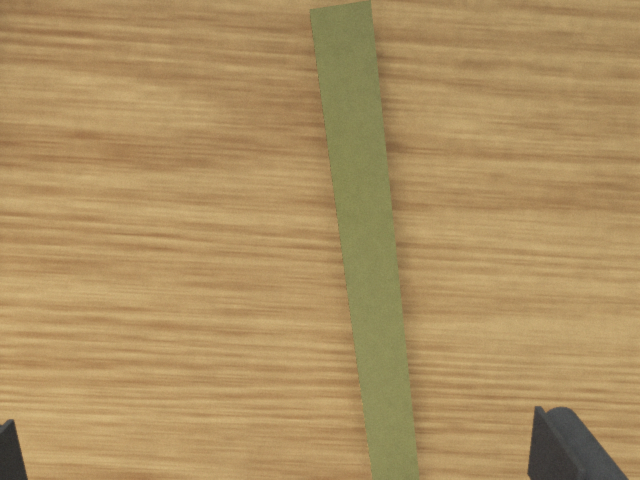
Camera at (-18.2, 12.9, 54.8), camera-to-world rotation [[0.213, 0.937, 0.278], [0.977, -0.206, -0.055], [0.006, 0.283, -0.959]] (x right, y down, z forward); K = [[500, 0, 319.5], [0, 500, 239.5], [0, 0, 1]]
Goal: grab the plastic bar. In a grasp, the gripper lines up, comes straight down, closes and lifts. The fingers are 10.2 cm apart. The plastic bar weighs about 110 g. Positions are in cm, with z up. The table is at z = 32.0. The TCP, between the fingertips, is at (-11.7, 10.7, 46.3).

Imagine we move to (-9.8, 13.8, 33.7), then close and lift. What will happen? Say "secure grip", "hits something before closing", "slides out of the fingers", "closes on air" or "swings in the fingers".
secure grip
